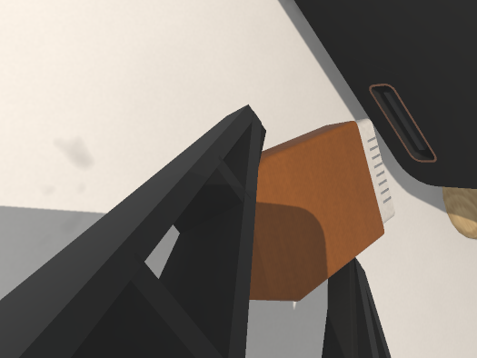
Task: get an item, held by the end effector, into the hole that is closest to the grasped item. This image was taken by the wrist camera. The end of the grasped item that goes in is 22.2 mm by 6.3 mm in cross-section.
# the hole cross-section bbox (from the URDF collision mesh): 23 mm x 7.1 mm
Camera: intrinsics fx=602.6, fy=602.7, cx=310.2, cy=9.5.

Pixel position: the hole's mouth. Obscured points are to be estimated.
(402, 123)
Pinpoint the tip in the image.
(372, 168)
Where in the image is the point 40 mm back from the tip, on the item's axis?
(257, 234)
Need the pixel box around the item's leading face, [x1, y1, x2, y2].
[348, 117, 397, 218]
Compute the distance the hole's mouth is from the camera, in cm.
14.8 cm
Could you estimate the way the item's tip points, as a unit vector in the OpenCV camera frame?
[0.57, -0.07, 0.82]
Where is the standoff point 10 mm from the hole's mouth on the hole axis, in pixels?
(381, 152)
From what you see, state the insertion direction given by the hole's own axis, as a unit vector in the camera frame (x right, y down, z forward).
[0.58, -0.55, 0.60]
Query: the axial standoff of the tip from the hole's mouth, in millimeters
14.5 mm
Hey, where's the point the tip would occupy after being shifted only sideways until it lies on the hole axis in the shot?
(371, 166)
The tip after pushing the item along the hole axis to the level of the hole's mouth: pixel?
(403, 125)
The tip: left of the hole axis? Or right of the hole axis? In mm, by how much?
Right, 0.3 mm
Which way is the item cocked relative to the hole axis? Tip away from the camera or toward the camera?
Away
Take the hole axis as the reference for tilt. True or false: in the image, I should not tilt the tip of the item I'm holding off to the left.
False
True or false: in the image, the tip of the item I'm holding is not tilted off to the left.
True
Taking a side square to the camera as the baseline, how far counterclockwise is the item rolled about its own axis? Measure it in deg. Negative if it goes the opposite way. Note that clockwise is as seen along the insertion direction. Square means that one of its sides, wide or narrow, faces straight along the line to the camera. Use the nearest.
-18.7
